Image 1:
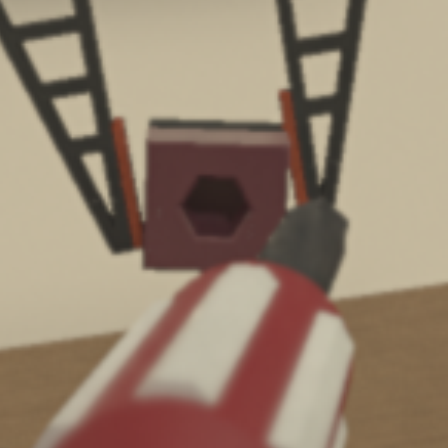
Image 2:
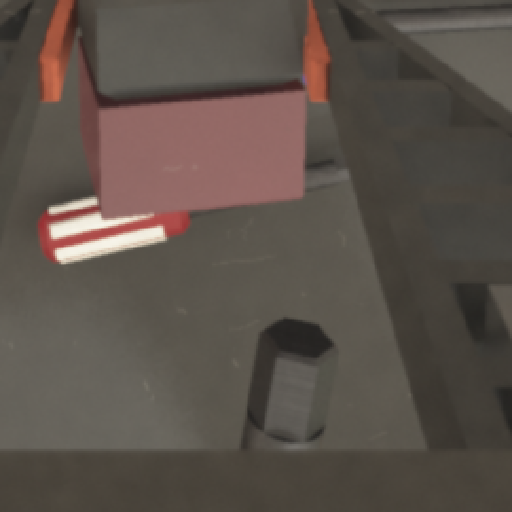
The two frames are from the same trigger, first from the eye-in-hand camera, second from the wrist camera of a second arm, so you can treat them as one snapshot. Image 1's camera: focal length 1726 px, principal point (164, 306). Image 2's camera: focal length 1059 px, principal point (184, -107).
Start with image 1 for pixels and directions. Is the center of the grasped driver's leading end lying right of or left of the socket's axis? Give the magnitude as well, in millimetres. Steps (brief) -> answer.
Tip at (316, 230), socket at (215, 208)
Gap along the axis ≈ 21.9 mm
Pushed straight in, it lands at (306, 198)
Its miss has a component of 90.5 px right
Scale that way ≈ 6.99 px/mm
Offset = 90.5 / 6.99 = 12.9 mm
Final answer: Right, 12.9 mm

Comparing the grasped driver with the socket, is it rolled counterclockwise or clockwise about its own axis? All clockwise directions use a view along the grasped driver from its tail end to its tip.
Counterclockwise

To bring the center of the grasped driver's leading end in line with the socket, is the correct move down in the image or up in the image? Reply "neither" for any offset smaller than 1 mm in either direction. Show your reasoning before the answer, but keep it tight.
Tip at (316, 230), socket at (215, 208)
Gap along the axis ≈ 21.9 mm
Pushed straight in, it lands at (306, 198)
Its miss has a component of 10.9 px up in the image
Scale that way ≈ 6.81 px/mm
Offset = 10.9 / 6.81 = 1.6 mm
Final answer: Down

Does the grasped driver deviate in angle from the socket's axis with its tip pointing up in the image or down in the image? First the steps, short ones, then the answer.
Tip at (316, 230)
50 mm back along its center line: (274, 312)
If it were straight, that would be at (349, 332)
The difference has a component of 17.4 px up in the image
At about 9.33 px/mm, that's 17.4 / 9.33 = 1.9 mm
Its tail end leans asin(1.9 / 50) = 2° that way, so its tip points down in the image
Final answer: Down

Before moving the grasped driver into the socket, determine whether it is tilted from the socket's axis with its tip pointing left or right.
Right
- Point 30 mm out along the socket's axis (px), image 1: (218, 255)
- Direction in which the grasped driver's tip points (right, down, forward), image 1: [0.17, -0.21, 0.96]
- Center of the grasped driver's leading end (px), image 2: (300, 337)
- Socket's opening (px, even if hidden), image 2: (185, 165)
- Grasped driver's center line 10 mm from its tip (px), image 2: (286, 415)
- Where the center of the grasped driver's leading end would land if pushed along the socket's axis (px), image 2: (304, 162)

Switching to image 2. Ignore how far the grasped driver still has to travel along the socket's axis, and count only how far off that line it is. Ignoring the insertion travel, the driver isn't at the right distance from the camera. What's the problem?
It's too far from the camera.

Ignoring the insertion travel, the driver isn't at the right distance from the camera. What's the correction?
Bring it closer to the camera.
